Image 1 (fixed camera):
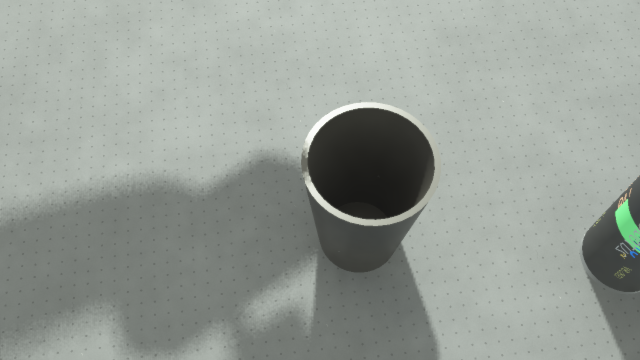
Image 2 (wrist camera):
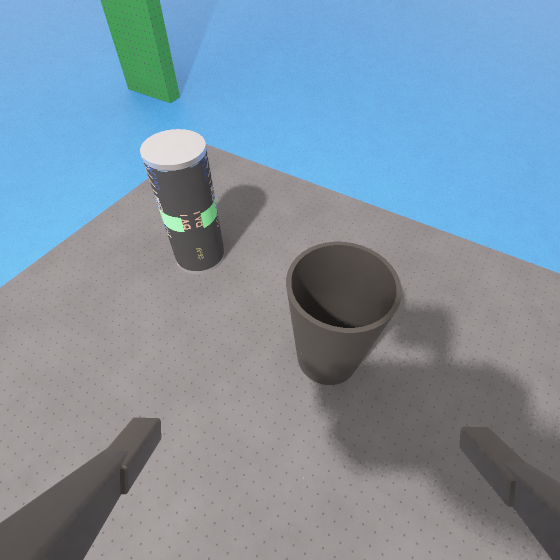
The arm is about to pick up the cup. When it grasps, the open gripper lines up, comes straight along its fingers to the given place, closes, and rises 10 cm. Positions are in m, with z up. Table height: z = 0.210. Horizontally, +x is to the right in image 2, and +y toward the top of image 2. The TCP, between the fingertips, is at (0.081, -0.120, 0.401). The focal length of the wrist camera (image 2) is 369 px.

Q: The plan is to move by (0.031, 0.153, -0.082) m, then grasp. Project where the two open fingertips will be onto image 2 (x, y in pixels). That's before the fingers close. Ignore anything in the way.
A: (274, 245) and (395, 247)

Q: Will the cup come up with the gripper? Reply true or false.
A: false

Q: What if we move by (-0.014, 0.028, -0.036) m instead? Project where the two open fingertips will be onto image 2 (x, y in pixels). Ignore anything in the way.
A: (161, 386) and (370, 392)

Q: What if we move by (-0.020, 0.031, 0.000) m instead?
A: (122, 336) and (374, 343)

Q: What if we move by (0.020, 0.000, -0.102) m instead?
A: (251, 489) and (422, 495)

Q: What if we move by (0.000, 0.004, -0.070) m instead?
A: (202, 467) and (397, 473)
